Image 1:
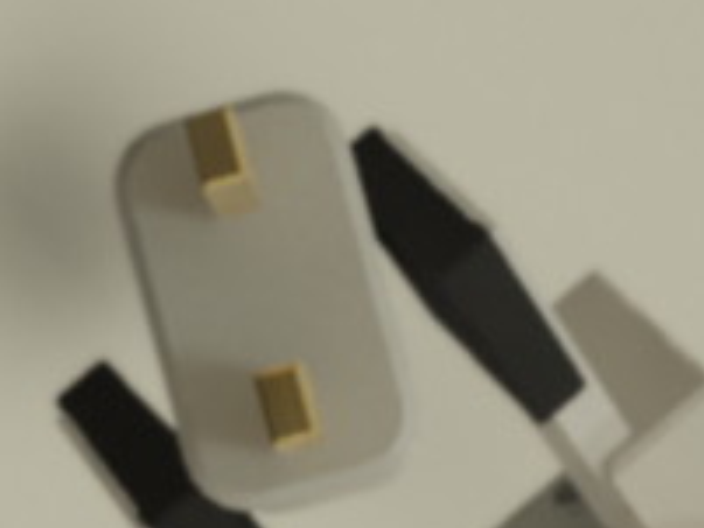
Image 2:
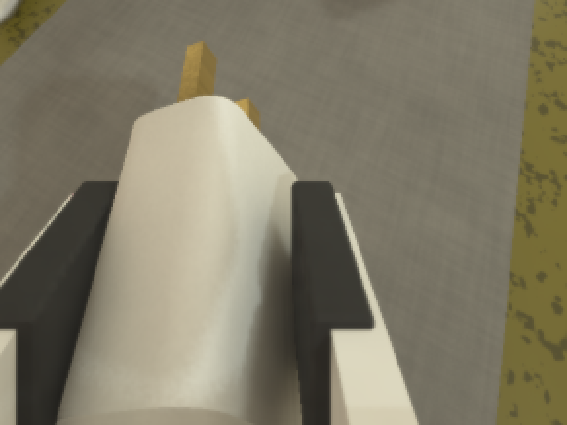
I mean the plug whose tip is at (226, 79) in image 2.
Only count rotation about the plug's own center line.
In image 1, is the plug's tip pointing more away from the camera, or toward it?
Toward
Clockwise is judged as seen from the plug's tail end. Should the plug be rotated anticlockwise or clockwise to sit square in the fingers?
Clockwise
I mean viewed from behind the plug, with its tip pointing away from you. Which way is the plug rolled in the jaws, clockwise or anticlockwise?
Anticlockwise
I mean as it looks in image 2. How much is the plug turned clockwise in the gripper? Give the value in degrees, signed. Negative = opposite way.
-25
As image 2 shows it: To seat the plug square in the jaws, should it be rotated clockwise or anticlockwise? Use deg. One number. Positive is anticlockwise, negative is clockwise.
-25
